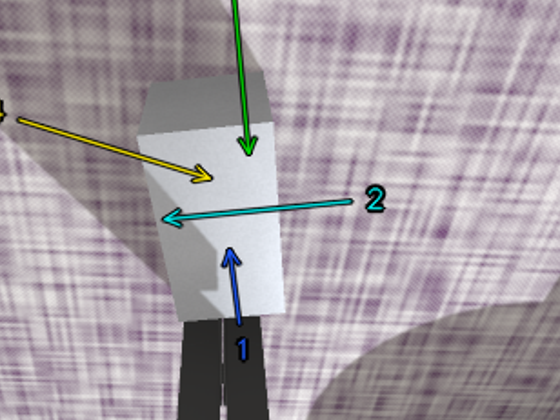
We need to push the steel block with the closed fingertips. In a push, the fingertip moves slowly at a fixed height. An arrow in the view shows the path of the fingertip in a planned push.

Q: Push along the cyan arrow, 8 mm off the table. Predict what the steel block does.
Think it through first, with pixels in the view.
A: The push goes from (350, 201) to (164, 219).
In the view, it goes mostly left.
The center of mass is at (219, 200). Projected to the push's height, it's at (219, 187).
The push's line passes below the center of mass.
Pushing left, below the center of mass, turns it clockwise.
Answer: It slides, and turns clockwise by about 60° (seen from above).
